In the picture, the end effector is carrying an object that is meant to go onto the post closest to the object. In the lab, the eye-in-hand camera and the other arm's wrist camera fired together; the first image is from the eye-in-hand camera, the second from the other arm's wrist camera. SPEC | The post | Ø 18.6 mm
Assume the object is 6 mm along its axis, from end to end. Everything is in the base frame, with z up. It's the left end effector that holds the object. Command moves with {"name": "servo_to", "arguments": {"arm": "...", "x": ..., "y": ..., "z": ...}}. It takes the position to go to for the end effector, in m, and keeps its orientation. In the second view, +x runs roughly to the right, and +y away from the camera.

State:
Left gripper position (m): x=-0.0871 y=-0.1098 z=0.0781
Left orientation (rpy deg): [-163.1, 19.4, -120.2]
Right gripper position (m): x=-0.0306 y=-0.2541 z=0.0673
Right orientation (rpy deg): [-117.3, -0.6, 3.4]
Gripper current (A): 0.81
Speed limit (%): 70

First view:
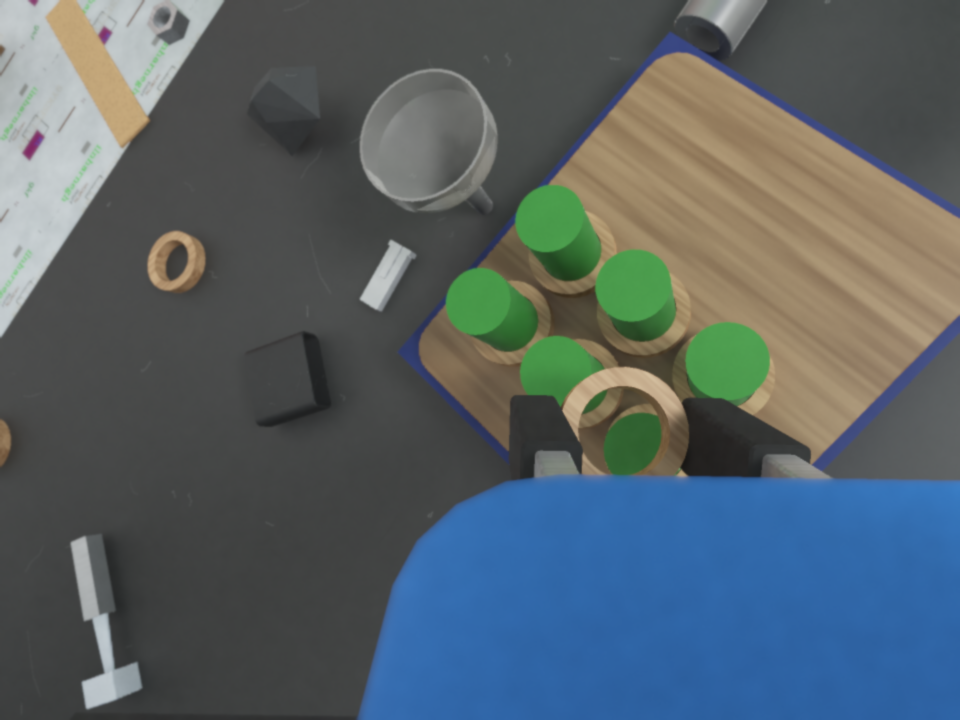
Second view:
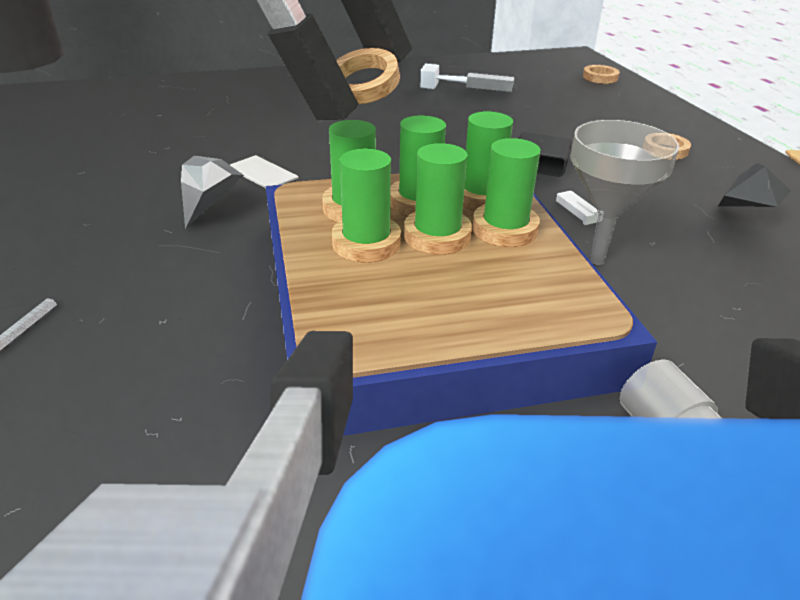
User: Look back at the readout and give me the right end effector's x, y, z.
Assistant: x=-0.0306 y=-0.2541 z=0.0673
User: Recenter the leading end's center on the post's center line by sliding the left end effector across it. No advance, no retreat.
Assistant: {"name": "servo_to", "arguments": {"arm": "left", "x": -0.0924, "y": -0.1110, "z": 0.0781}}
